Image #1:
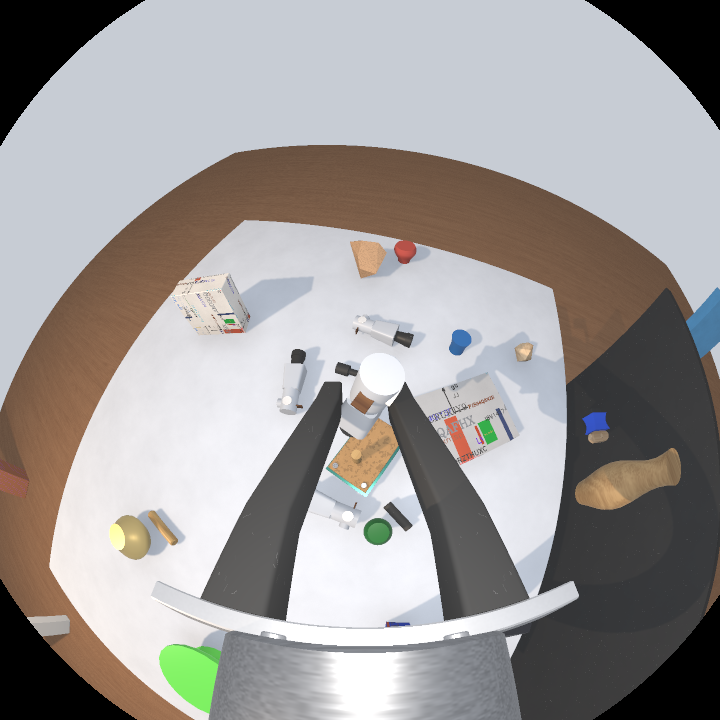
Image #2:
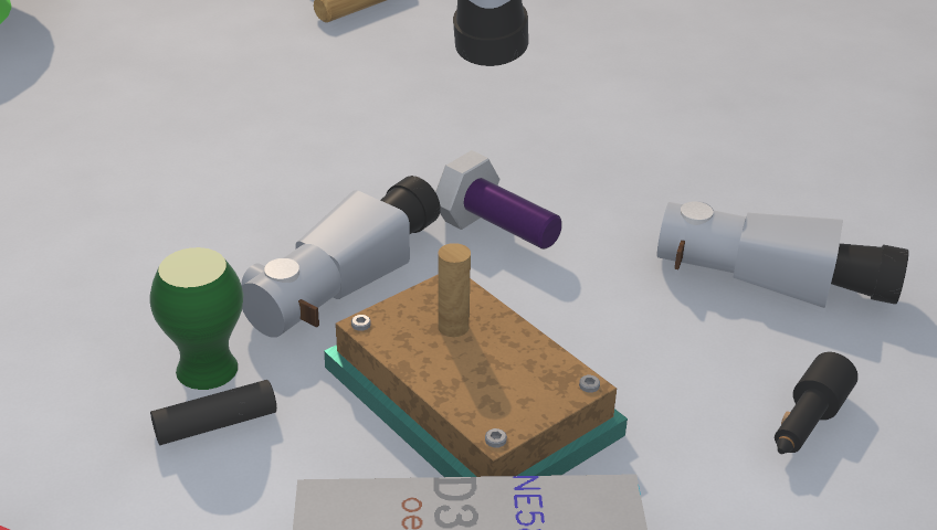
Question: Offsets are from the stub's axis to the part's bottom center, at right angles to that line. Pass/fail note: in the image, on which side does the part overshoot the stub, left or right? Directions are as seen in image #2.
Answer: Right
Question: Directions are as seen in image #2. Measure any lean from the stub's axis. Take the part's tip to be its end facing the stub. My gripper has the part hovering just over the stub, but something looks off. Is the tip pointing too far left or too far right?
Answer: Too far right.
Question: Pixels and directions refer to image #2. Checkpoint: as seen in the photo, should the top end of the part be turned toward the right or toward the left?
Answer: right
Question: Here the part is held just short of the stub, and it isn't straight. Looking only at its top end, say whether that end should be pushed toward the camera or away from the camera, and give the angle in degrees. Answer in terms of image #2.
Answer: Away from the camera, 10.8°
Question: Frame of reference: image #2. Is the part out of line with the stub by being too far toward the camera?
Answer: Yes
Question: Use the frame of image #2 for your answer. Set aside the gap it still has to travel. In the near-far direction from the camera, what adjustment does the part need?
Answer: Move it farther from the camera.
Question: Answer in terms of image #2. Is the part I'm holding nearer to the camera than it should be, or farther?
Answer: It's nearer than it should be.
